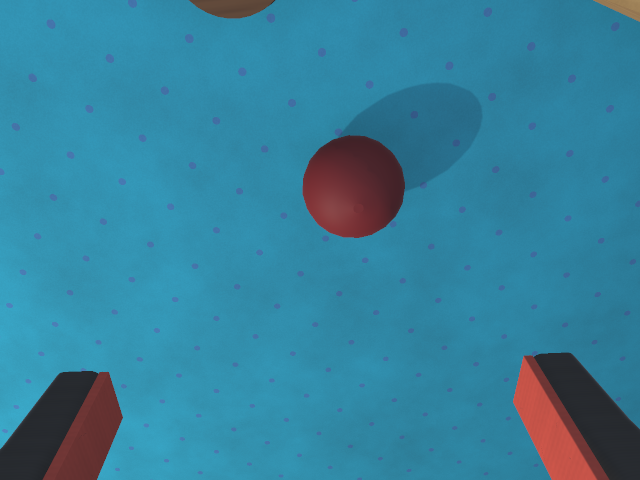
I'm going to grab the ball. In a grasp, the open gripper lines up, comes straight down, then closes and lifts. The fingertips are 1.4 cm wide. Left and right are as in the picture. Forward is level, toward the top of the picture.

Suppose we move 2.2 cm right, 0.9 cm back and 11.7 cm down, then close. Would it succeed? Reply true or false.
false

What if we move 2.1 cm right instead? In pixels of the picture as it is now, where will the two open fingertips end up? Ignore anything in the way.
(214, 392) and (611, 376)

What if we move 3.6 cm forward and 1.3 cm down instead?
(104, 221) and (526, 207)
